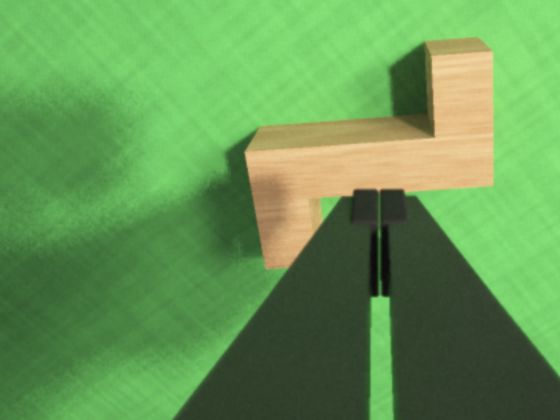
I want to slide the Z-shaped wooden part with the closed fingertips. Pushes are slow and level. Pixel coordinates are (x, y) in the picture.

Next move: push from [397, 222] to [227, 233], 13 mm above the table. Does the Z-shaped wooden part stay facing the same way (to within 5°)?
No.
